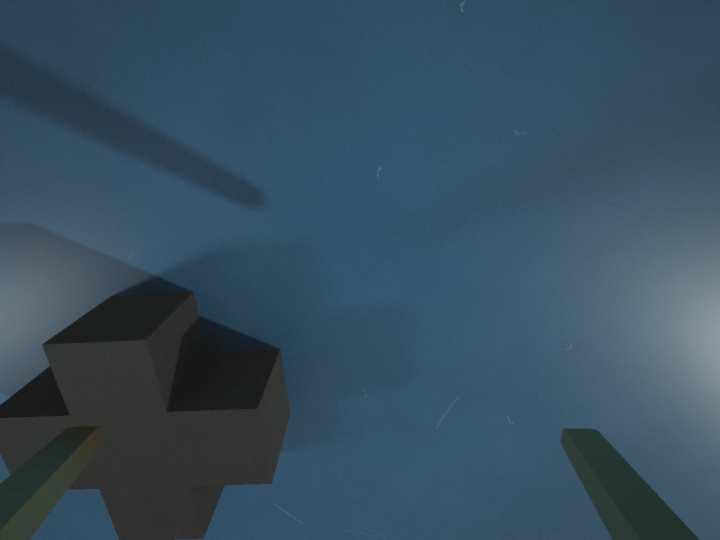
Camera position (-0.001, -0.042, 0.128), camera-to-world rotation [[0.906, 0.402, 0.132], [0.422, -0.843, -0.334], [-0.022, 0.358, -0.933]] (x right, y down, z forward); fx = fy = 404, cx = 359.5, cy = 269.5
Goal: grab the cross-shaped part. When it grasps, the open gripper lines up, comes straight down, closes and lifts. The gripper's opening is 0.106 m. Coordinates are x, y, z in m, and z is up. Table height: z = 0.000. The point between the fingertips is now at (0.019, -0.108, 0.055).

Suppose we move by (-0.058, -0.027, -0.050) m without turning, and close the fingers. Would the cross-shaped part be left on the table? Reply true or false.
false

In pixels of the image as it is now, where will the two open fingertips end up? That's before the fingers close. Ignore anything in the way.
(10, 324) and (310, 323)

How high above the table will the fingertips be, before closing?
0.004 m
